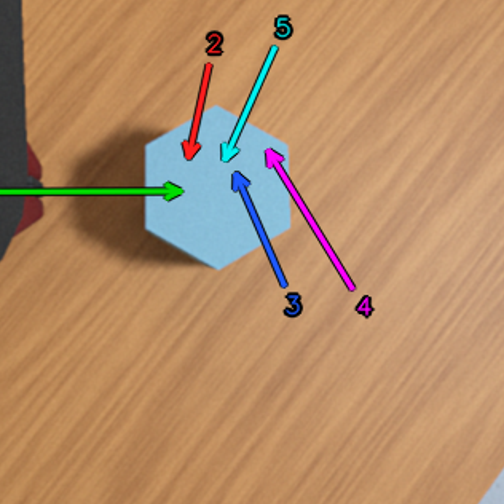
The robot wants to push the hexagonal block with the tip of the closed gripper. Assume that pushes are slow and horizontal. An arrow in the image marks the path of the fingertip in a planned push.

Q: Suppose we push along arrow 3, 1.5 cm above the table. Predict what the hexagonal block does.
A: It slides, and turns counterclockwise by about 55° (seen from above).
